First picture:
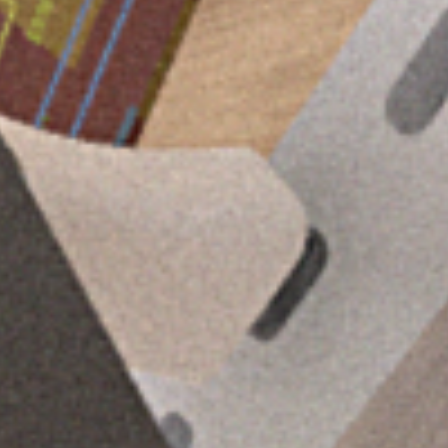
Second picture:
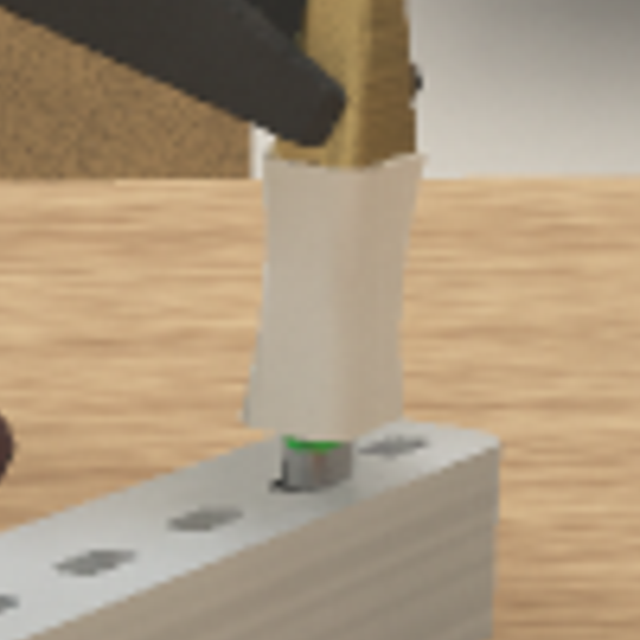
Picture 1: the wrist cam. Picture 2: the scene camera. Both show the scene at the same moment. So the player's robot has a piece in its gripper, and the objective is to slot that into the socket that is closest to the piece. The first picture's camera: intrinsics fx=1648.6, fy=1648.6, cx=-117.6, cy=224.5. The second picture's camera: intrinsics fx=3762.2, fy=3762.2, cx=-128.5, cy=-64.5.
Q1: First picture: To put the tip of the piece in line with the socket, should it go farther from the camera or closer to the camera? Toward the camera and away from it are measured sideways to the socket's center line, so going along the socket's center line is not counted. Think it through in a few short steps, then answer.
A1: The first picture: leading end at (272, 271), socket at (283, 284)
The second picture: leading end at (317, 479), socket at (305, 481)
Let g be the gap along the axis, d the offset away from the first picture's camera, and s the offset downward in the first picture
s ≈ -1.1 mm
In the first picture it looks 1.1 mm out along the axis: 0.66 g + 0.75 d = 1.1
In the second picture it looks 0.2 mm out along the axis: 0.98 g + 0.06 d + 0.2 s = 0.2
Solving: g = 0.4 mm, d = 1.2 mm
Answer: closer
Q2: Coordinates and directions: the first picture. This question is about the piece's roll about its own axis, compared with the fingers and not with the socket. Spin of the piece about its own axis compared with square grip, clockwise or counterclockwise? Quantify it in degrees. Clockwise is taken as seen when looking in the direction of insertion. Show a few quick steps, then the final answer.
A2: Across its leading end, its midline runs from (239, 318) to (306, 223)
Square in the fingers, that would run from (239, 318) to (306, 223)
So it's rolled about 0°
Answer: 0°
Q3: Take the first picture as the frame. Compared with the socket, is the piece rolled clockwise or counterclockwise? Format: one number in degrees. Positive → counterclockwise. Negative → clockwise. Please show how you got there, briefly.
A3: Across its leading end, its midline runs from (239, 318) to (306, 223)
Matched to the socket, that would run from (238, 317) to (306, 223)
So it's rolled about 1° counterclockwise
Answer: 1
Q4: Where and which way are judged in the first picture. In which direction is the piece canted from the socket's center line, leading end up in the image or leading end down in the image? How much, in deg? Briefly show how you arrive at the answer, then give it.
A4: Leading end at (272, 271)
20 mm back along its center line: (111, 257)
If it were straight, that would be at (114, 270)
The difference has a component of 12.8 px up in the image
At about 11.58 px/mm, that's 12.8 / 11.58 = 1.1 mm
Its back end leans asin(1.1 / 20) = 3° that way, so its leading end points down in the image
Answer: down, 3°
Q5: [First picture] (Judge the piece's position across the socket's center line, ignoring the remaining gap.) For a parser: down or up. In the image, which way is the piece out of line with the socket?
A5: up
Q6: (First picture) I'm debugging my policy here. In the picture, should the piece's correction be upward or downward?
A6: Downward
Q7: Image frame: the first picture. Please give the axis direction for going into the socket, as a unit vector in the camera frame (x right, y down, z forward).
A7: [0.82, 0.02, 0.58]
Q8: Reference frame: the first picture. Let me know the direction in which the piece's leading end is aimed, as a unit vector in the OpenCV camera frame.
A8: [0.83, 0.08, 0.56]
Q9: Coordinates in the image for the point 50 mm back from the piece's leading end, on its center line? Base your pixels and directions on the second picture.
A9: (353, 45)
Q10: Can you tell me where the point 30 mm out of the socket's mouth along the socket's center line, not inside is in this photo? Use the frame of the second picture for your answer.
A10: (317, 219)
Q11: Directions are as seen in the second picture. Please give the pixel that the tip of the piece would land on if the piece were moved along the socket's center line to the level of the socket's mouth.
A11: (317, 483)
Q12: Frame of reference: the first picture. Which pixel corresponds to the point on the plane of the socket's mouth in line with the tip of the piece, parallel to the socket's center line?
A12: (275, 271)
